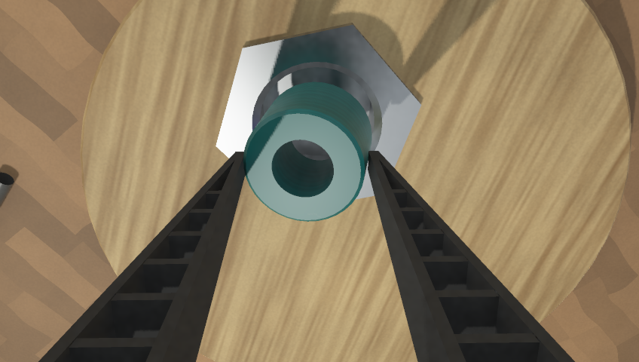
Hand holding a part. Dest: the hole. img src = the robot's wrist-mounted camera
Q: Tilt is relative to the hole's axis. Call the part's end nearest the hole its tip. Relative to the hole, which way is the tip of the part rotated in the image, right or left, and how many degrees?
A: Right, 9.8 degrees
